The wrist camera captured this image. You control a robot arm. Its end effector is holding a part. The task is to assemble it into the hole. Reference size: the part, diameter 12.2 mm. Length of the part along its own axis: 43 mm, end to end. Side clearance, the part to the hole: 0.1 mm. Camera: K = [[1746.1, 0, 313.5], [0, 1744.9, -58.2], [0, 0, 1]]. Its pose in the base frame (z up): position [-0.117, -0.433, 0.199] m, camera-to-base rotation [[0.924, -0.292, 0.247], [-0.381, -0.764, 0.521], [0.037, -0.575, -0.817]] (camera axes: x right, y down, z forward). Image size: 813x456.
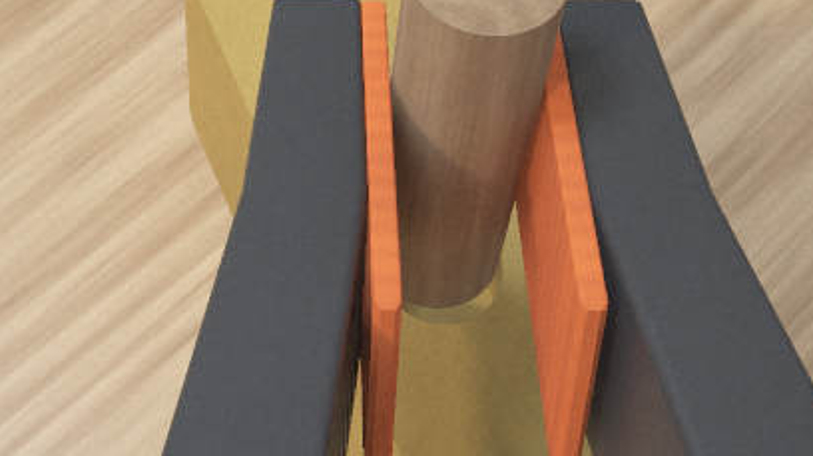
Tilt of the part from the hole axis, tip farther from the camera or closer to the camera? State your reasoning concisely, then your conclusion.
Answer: If it were straight, the part would be seen about 26° from end-on
It's seen about 29° from end-on
Its rear end leans 29 - 26 = 3° farther from the camera, so its tip points closer to the camera
=> closer
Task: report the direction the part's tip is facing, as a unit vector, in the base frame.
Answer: [-0.02, -0.05, -1.00]
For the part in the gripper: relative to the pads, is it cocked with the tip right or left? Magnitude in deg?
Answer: left, 1°
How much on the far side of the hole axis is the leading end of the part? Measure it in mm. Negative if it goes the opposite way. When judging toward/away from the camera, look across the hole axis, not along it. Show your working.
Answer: Tip at [434, 248], hole at [441, 267]
Gap along the axis ≈ 14.5 mm
Pushed straight in, it lands at [420, 311]
Its miss has a component of 48.0 px closer to the camera
Scale that way ≈ 9.15 px/mm
Offset = 48.0 / 9.15 = 5.2 mm
=> -5.2
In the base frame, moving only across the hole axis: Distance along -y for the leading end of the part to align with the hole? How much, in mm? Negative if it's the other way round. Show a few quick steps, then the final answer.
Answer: Move right ≈ 1.1 mm, along [0.81, -0.59, 0.00]
Move farther from the camera ≈ 5.2 mm, along [0.59, 0.81, 0.00]
y: 1.1 × -0.59 + 5.2 × 0.81 = 3.6 mm
=> -3.6
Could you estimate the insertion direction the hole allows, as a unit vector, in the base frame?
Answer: [0.00, 0.00, -1.00]
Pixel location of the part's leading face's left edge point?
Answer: [370, 233]
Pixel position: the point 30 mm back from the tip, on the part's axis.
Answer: [469, 68]
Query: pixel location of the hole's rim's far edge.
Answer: [453, 213]
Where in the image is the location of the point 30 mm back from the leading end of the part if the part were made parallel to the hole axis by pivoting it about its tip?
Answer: [469, 85]
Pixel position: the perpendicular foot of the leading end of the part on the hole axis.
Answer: [456, 202]
